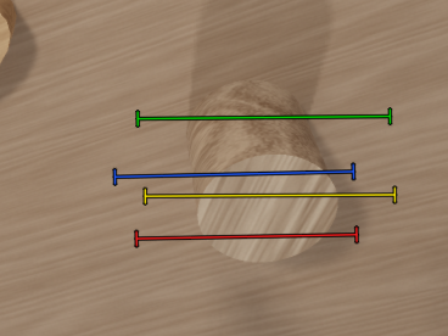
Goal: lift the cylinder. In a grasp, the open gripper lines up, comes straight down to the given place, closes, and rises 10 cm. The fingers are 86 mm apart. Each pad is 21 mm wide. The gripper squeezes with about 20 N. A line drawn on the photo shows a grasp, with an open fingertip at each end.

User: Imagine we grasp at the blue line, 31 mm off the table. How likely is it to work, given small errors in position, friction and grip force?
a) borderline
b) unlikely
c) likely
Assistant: c
